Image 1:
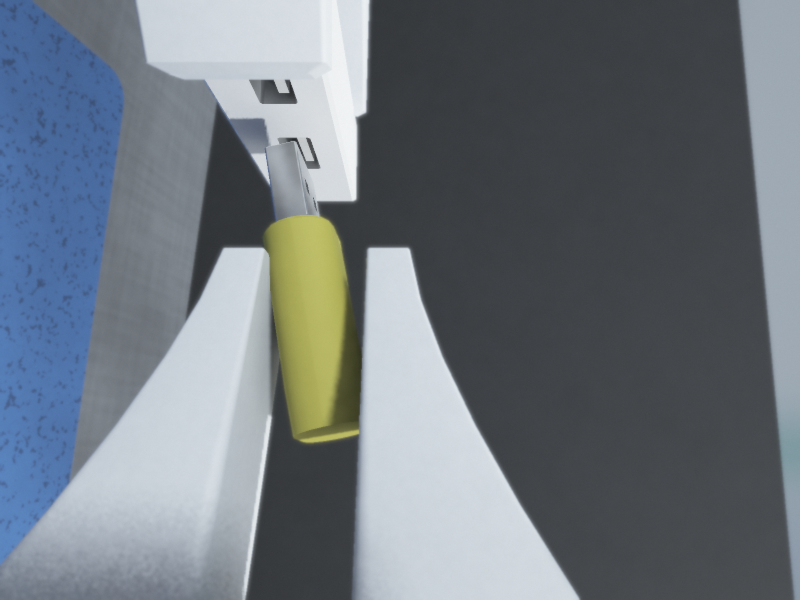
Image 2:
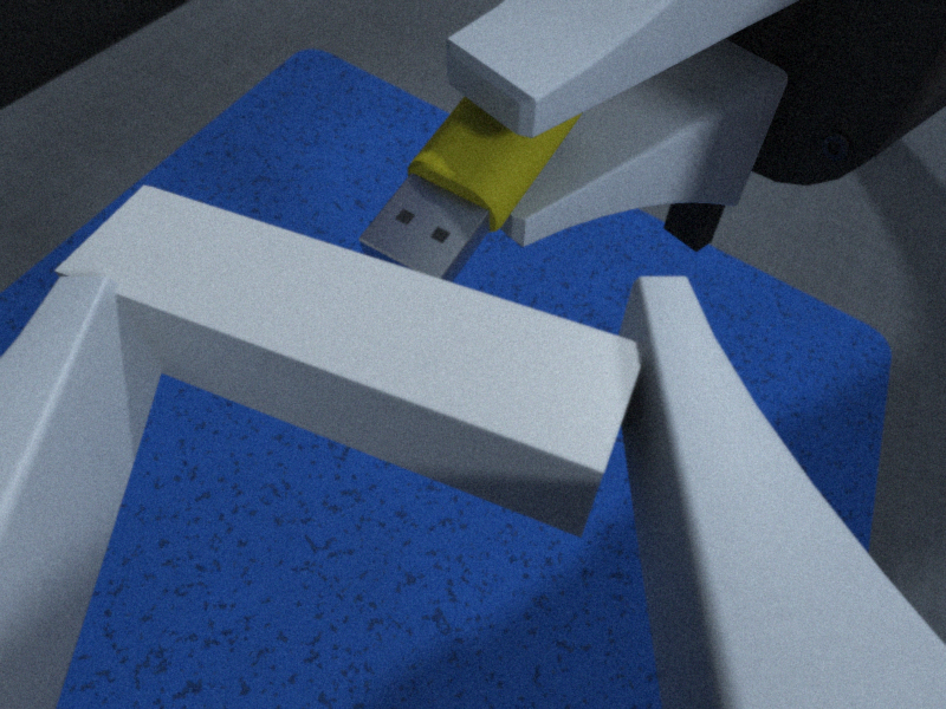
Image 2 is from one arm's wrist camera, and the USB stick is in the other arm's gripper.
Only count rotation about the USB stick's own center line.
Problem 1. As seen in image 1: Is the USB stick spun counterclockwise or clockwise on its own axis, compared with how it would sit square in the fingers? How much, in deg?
4.3° counterclockwise

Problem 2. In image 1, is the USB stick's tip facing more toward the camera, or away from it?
away

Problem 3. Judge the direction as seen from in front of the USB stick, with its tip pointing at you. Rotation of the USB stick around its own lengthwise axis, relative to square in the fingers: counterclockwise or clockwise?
clockwise
